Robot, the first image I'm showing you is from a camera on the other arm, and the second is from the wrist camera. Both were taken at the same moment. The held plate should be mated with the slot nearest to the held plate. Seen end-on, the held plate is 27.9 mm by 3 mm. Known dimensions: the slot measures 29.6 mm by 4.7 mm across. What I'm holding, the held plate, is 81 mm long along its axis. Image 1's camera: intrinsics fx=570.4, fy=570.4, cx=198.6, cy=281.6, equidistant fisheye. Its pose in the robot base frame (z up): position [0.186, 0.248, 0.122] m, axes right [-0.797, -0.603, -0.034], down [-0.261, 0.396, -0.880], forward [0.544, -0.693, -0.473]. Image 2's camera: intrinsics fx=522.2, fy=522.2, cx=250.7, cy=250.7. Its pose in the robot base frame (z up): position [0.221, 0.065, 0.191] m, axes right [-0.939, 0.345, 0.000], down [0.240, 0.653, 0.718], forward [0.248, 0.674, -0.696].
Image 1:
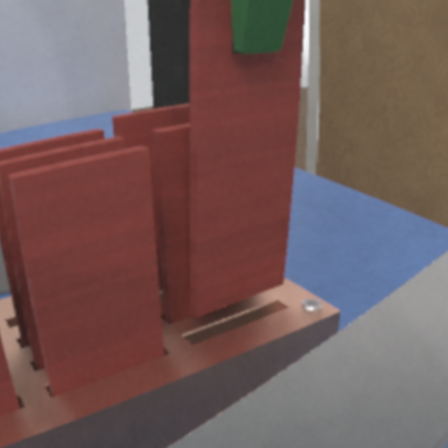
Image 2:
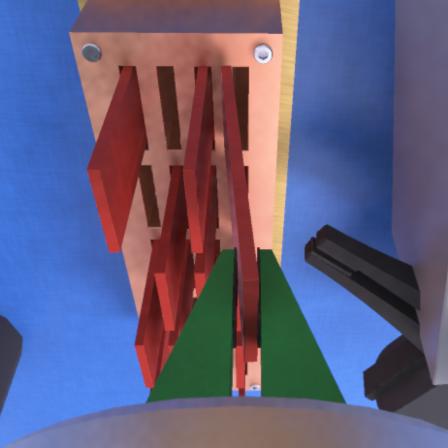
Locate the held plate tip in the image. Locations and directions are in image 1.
[238, 297]
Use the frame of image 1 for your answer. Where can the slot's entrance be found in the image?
[237, 320]
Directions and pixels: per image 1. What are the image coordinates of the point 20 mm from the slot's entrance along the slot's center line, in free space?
[237, 249]
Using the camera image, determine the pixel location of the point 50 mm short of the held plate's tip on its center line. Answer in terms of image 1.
[247, 108]
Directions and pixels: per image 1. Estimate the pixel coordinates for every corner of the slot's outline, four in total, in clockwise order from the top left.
[182, 335], [276, 300], [287, 307], [192, 344]
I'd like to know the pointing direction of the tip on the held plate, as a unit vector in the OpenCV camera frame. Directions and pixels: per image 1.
[-0.01, 0.84, 0.54]
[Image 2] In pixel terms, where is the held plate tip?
[227, 108]
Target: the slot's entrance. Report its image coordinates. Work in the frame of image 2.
[240, 111]
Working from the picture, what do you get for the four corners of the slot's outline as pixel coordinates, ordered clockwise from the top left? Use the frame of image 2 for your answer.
[232, 67], [248, 67], [247, 150], [233, 150]
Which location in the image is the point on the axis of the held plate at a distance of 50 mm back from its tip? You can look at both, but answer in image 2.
[239, 218]
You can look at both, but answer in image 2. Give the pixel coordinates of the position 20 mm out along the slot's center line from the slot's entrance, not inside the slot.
[239, 148]
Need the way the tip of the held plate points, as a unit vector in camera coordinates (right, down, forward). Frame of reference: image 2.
[-0.09, -0.72, 0.69]
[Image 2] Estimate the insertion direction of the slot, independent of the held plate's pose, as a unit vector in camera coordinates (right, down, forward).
[0.00, -0.72, 0.70]
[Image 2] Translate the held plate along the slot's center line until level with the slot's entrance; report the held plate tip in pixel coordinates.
[227, 101]
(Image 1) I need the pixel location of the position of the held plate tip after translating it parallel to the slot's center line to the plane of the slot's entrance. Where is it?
[238, 310]
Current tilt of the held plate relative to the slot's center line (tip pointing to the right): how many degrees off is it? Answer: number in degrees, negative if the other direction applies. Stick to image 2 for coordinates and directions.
-5
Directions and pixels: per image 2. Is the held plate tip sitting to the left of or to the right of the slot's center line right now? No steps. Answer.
left
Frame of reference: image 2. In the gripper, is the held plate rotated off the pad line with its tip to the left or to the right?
left
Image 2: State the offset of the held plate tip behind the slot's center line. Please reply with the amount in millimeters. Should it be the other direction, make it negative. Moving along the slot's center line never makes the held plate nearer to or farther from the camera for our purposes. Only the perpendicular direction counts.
-3
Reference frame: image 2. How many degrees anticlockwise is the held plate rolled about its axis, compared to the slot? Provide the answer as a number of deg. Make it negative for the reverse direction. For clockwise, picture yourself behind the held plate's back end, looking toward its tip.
0
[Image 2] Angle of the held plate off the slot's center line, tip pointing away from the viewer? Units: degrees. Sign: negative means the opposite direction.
0
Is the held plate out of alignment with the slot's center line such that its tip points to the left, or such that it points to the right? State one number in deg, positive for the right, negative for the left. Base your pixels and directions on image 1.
-3
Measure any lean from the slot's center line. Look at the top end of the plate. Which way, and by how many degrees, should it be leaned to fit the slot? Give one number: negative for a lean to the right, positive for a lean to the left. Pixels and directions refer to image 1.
+3°
